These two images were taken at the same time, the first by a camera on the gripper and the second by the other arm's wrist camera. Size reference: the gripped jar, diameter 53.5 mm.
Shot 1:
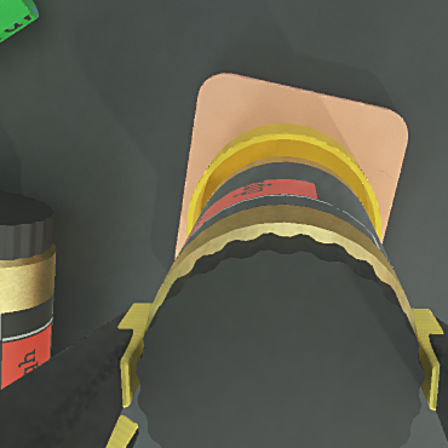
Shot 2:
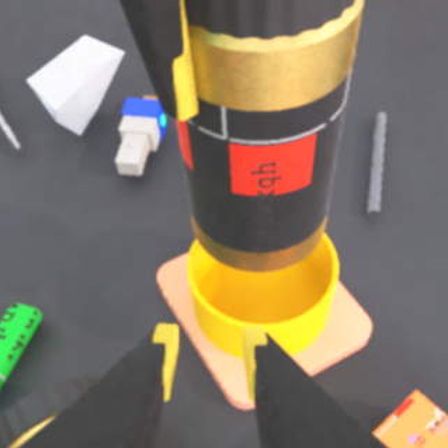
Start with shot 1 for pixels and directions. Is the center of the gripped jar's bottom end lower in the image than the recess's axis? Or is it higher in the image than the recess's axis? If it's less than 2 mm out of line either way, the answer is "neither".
higher
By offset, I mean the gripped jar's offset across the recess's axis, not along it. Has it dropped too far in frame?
No
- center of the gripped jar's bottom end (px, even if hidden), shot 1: [285, 242]
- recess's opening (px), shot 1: [284, 232]
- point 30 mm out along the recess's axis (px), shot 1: [284, 257]
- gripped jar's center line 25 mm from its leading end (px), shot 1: [284, 265]
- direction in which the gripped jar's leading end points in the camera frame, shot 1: [-0.05, -0.36, 0.93]
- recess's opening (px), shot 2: [262, 263]
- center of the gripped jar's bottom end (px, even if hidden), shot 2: [258, 222]
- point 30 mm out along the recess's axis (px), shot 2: [263, 216]
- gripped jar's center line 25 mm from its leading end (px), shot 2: [259, 175]
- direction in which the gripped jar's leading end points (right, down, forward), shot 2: [0.02, 0.49, 0.87]
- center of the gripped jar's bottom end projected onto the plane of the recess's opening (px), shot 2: [258, 258]
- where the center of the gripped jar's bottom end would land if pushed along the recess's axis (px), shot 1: [285, 224]
